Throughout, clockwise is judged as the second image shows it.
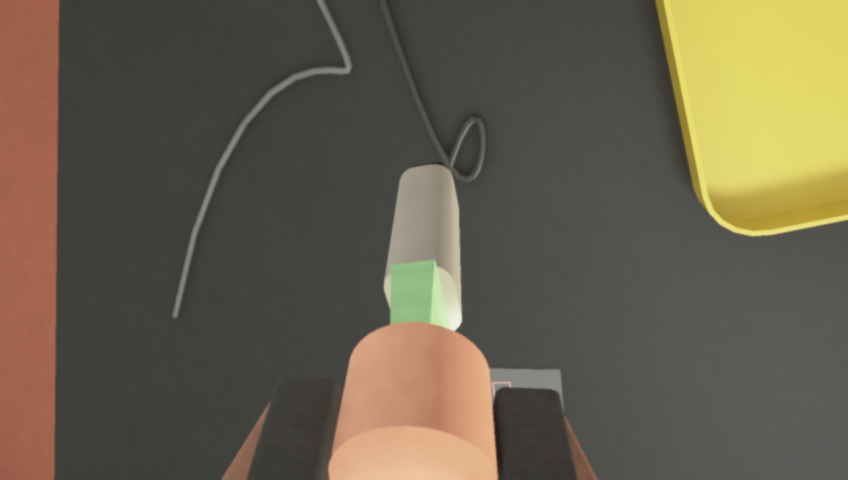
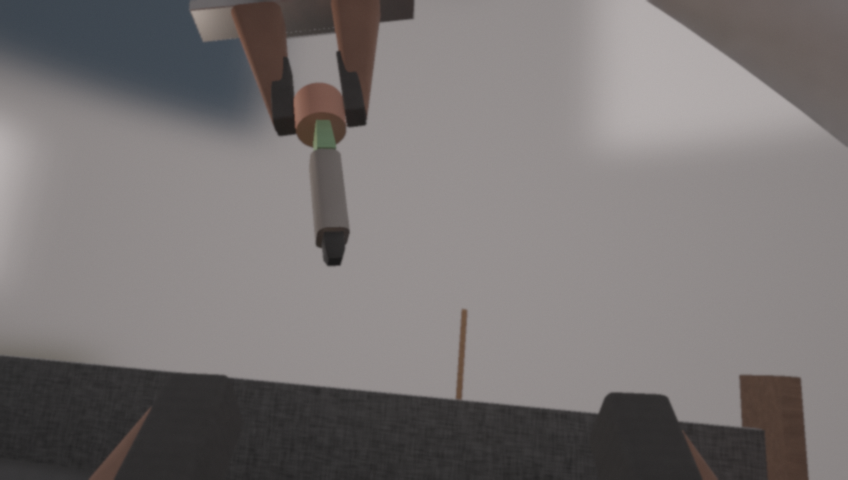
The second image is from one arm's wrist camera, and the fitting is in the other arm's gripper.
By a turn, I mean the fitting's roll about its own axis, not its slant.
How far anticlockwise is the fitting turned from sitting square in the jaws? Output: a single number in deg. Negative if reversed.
-13
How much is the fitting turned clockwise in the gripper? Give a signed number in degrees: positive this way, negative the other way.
13
